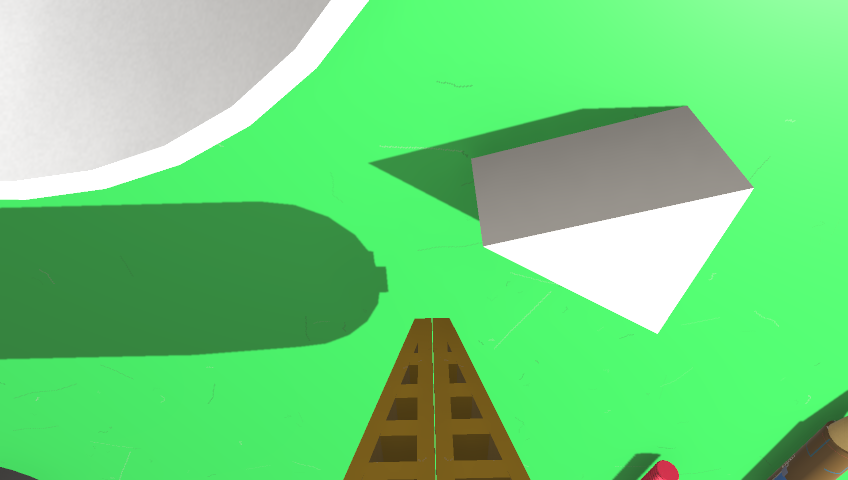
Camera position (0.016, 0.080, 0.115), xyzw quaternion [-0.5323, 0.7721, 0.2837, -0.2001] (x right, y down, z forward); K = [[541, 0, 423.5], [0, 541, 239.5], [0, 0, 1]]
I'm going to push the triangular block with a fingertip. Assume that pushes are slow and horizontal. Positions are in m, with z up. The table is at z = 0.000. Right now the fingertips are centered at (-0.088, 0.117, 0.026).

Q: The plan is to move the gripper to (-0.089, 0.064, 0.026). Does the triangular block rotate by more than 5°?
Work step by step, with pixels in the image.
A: The push goes from (432, 339) to (642, 289).
In the image, it goes mostly right.
The center of mass is at (608, 213). Projected to the push's height, it's at (620, 241).
The push's line passes below the center of mass.
Pushing right, below the center of mass, turns it counterclockwise.
Answer: Yes.

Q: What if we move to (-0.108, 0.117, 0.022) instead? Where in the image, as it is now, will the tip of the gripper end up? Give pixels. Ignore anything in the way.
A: (455, 368)

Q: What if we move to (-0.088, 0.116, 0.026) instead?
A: (433, 339)

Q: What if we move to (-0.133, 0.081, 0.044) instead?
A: (614, 459)

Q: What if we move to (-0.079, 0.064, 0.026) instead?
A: (637, 262)

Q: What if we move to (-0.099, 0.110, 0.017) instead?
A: (467, 331)

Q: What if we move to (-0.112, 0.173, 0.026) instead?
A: (285, 427)

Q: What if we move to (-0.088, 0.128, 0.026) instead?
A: (392, 349)
